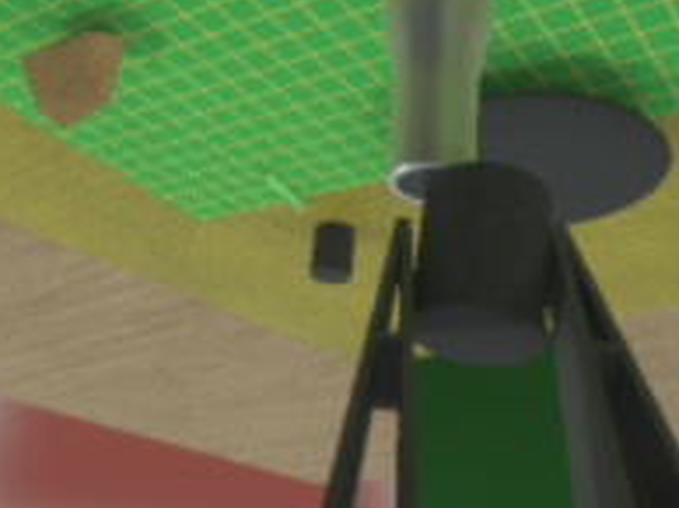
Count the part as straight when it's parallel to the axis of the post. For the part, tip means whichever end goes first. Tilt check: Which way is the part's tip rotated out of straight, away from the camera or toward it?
The tip is rotated 5° away from the camera.
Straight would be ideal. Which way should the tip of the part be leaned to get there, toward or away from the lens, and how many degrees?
Toward the lens, 5°
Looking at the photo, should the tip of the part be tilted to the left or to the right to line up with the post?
To the left.
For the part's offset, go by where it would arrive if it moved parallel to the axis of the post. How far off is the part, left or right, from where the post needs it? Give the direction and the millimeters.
8.8 mm right
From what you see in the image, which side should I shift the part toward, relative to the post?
The left
